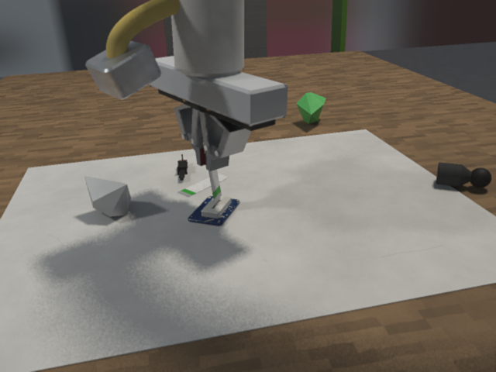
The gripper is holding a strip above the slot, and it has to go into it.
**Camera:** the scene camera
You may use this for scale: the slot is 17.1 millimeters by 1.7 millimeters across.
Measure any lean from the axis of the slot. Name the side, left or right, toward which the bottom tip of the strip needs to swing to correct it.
left
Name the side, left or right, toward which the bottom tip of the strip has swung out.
right
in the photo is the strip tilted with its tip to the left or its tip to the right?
right
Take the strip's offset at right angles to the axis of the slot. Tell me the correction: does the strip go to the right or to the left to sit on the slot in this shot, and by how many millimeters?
To the left, 1.6 millimeters
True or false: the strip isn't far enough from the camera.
False
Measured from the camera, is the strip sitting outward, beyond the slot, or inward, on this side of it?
Outward
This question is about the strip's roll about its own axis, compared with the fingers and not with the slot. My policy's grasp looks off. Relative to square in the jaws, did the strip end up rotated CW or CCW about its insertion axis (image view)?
CCW
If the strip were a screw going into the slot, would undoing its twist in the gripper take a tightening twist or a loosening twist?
It would take a tightening twist of 32 degrees.
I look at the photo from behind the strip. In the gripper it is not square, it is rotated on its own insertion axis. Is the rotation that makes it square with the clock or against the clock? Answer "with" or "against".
with
